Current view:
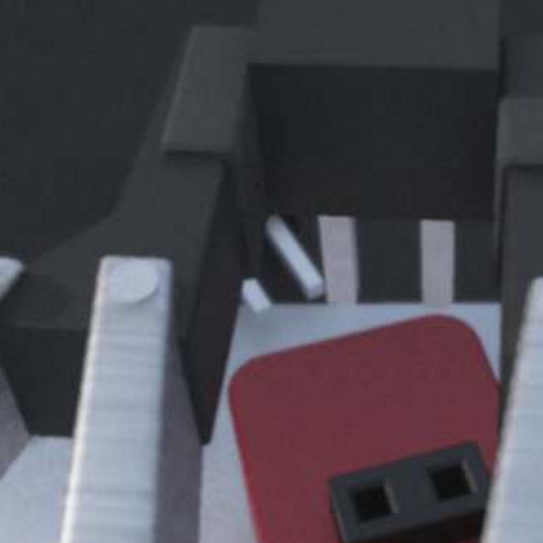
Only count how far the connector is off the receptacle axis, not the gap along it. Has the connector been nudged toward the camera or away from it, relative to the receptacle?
Away from it

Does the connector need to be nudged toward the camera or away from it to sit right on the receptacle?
Toward it

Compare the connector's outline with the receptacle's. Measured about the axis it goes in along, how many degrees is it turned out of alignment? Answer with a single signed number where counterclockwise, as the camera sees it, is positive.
-20.7 degrees

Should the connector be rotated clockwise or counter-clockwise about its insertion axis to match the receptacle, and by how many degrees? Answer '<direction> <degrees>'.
counter-clockwise 20.7

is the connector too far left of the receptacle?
yes

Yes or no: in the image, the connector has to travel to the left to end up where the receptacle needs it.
No

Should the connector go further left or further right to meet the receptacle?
right
